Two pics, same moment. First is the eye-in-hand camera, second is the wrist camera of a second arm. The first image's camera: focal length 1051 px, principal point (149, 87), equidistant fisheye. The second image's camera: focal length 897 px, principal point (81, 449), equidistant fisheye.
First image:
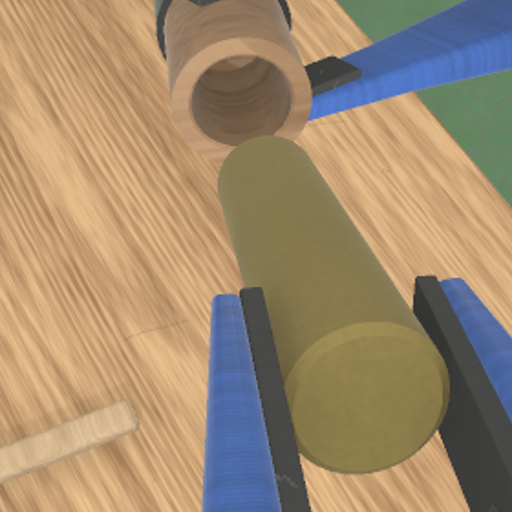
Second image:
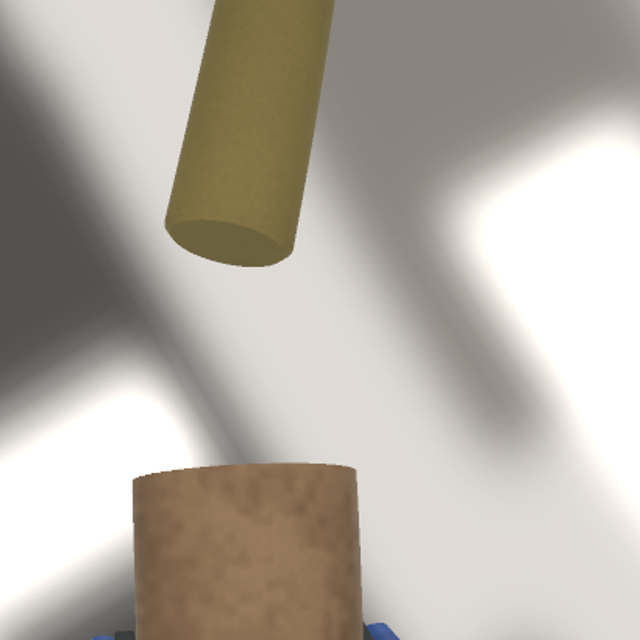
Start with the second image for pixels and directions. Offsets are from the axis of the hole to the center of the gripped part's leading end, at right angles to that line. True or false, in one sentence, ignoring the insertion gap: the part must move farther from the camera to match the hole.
True, it must move farther from the camera.
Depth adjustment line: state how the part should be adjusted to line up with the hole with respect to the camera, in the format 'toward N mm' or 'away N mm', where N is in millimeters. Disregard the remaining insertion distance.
away 1 mm
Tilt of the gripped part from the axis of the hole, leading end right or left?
left
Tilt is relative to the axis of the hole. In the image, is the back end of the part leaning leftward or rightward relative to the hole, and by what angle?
Rightward, 14.9°
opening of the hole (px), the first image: (242, 103)
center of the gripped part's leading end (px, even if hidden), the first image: (266, 182)
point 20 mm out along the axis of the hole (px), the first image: (255, 159)
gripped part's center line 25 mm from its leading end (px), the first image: (290, 234)
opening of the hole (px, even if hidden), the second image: (244, 477)
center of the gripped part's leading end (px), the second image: (227, 244)
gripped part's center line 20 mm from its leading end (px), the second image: (257, 96)
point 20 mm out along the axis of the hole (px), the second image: (234, 300)
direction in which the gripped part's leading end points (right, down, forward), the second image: [-0.23, 0.97, -0.11]
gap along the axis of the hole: 2.6 cm
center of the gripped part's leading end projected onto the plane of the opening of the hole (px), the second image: (240, 476)
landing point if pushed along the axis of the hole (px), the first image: (247, 105)
